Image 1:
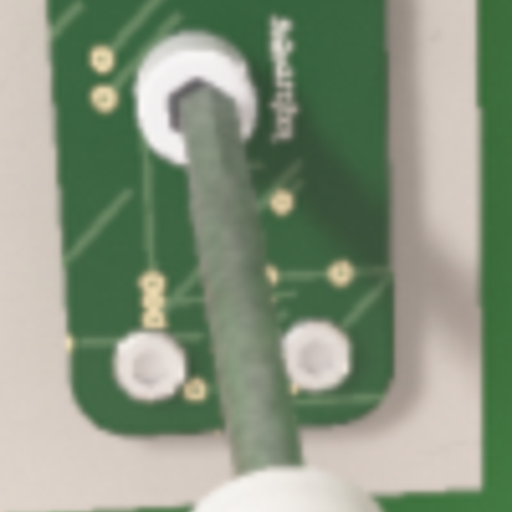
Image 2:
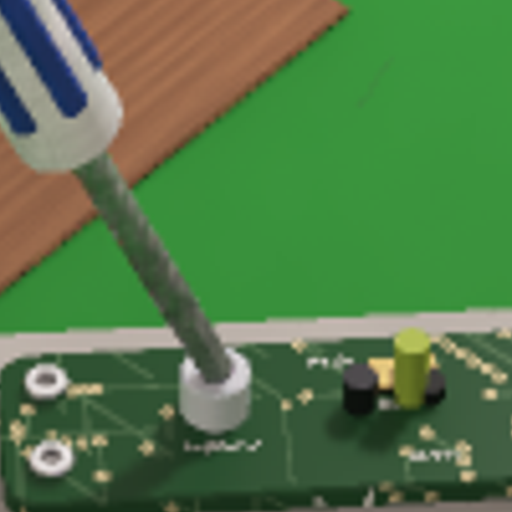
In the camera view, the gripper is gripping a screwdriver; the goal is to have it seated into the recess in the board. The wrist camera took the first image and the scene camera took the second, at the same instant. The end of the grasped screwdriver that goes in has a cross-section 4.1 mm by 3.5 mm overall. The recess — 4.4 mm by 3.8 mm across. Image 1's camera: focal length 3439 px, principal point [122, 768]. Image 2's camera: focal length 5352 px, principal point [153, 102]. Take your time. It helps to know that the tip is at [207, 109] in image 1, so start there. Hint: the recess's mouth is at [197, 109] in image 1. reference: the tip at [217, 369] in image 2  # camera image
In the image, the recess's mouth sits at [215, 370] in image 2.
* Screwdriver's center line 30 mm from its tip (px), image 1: [257, 401]
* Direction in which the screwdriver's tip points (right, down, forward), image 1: [-0.08, -0.70, 0.71]
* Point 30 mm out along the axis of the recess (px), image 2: [216, 177]
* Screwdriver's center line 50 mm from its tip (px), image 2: [43, 85]
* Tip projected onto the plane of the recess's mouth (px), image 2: [217, 374]
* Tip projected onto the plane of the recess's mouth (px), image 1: [207, 106]

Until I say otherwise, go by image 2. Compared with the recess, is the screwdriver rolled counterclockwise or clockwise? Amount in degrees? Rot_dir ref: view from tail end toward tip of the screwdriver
Clockwise, 1 degree

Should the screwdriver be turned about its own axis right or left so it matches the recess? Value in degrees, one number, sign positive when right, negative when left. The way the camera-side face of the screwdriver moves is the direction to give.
1

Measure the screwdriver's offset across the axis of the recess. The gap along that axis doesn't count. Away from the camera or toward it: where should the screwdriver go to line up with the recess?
Away from it

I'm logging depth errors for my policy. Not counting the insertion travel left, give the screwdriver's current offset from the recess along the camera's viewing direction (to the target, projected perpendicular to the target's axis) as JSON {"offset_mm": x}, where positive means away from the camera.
{"offset_mm": -0.6}

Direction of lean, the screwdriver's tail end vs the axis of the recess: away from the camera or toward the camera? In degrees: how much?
Toward, 4 degrees

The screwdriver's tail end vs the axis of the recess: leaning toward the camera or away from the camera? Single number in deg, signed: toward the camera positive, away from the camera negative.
4

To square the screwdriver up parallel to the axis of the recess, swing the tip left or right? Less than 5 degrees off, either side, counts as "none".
Left
